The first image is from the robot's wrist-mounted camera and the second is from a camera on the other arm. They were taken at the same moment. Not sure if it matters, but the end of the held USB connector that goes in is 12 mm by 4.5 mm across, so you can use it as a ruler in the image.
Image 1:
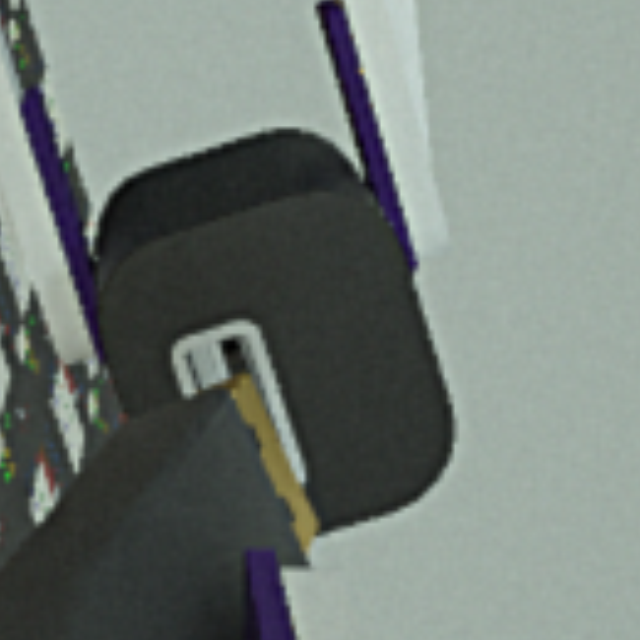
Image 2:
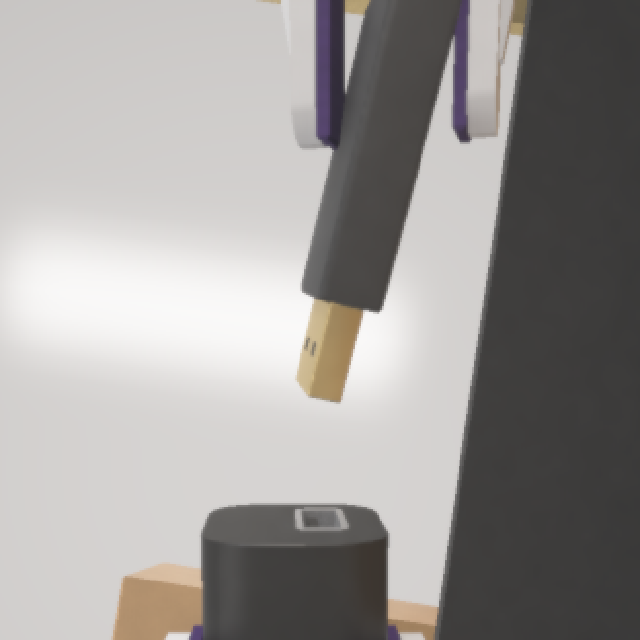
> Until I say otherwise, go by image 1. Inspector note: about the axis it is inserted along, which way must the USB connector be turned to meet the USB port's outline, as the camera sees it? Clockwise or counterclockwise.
clockwise
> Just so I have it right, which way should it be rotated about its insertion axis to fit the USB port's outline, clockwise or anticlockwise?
Clockwise
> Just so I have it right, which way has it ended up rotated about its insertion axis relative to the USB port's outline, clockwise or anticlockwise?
Anticlockwise
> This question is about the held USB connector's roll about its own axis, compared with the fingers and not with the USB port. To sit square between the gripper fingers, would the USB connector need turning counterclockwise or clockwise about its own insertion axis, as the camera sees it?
Clockwise
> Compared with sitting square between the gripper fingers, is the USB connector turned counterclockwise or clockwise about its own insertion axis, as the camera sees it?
Counterclockwise
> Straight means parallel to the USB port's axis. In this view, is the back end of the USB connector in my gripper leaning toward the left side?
Yes
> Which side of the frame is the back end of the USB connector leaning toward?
Left
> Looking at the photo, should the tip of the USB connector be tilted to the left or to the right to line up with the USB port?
To the left.
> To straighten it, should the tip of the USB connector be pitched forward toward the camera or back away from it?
The tip should be pitched forward toward the camera.
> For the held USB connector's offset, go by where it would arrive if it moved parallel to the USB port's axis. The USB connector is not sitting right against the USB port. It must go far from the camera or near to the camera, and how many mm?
Far from the camera, by 3 mm.
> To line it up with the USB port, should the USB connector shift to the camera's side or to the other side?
the other side
